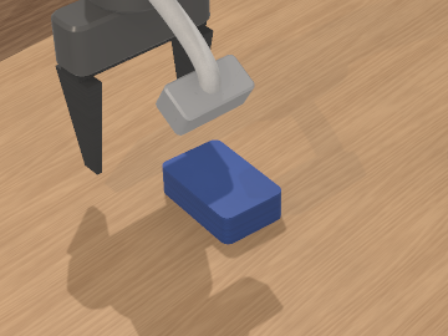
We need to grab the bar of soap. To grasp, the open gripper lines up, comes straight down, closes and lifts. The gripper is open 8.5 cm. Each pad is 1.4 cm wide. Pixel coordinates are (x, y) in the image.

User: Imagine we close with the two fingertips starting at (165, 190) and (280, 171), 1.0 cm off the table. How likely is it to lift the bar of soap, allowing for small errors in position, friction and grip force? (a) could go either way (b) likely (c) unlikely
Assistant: a
